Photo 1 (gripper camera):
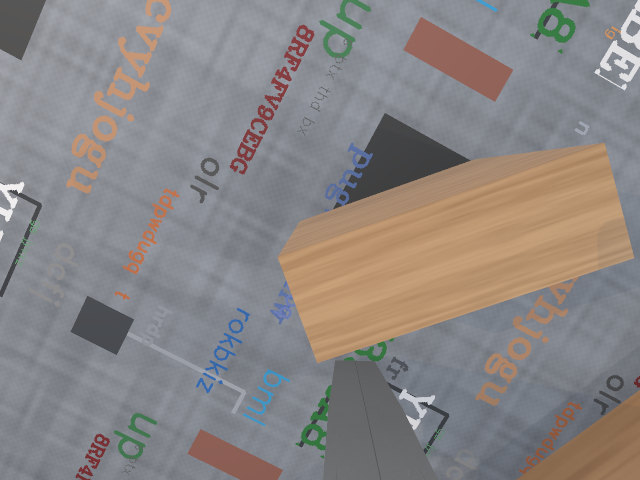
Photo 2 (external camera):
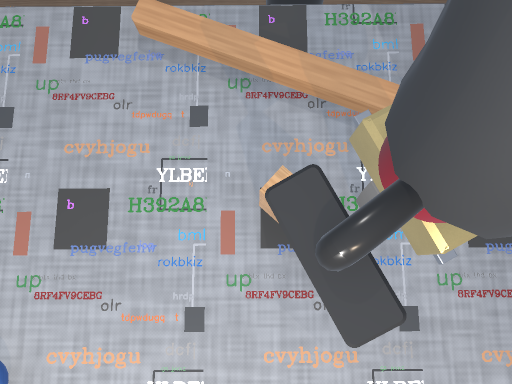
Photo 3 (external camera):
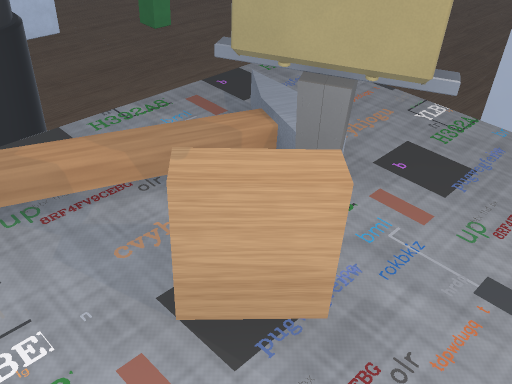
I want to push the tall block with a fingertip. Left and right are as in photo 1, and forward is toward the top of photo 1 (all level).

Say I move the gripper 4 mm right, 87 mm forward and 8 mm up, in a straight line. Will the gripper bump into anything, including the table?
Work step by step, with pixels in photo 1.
Path of the gripper's tip: (354, 376) to (372, 109)
Height above the table: 9 mm to 17 mm
After 21 mm, a finger hits the tall block at (331, 355).
Answer: Yes
